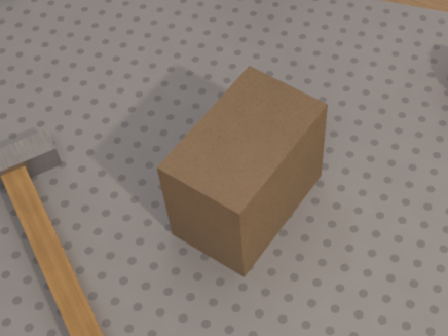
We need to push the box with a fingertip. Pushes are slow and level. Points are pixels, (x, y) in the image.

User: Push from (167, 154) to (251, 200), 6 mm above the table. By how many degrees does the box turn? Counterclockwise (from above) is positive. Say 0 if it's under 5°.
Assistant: 0

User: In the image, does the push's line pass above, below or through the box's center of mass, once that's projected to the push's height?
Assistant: Through it

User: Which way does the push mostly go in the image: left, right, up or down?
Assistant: right
